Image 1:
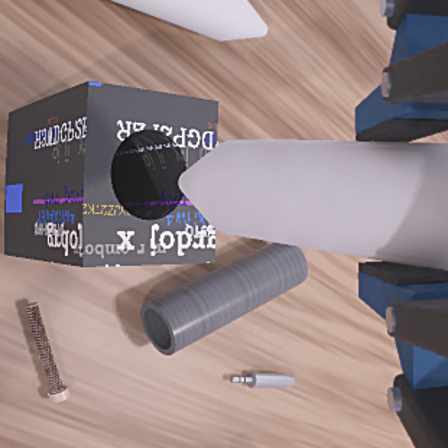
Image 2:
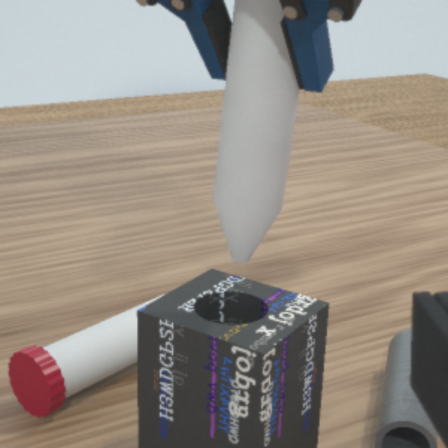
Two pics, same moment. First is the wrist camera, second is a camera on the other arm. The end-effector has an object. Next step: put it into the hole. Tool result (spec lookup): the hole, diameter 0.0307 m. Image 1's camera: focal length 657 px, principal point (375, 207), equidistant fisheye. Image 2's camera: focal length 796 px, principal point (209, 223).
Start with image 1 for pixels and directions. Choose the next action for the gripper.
Tilt the object's back end 5° up in the image, pivoting on its tip. Move the object 3.4 mm up in the image. Then push it straight in.

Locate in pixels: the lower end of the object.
(187, 182)

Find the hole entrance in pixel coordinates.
(150, 174)

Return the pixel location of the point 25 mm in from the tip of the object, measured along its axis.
(237, 186)

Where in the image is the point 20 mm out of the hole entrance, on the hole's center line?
(183, 171)

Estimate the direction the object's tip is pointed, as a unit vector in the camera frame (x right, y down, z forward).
[-0.78, -0.08, 0.62]

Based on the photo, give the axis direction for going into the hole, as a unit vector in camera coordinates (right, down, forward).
[-0.78, 0.01, 0.63]

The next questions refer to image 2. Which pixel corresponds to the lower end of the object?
(240, 259)

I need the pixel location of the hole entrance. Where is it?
(230, 307)

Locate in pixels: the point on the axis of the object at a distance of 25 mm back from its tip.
(247, 200)

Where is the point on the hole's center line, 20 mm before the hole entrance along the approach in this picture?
(232, 261)

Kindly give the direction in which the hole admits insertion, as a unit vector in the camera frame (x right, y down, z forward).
[-0.02, 0.94, 0.34]

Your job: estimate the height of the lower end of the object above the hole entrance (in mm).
22.0

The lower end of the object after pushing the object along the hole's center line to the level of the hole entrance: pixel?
(238, 309)

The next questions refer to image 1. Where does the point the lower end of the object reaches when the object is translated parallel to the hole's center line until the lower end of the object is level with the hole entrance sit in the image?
(150, 184)

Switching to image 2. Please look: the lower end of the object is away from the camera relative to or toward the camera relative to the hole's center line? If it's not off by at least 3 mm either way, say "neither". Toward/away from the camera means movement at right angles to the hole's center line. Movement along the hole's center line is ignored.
neither

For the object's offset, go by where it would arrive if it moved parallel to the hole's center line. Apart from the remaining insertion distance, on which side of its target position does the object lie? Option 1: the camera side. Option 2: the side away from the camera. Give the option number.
1
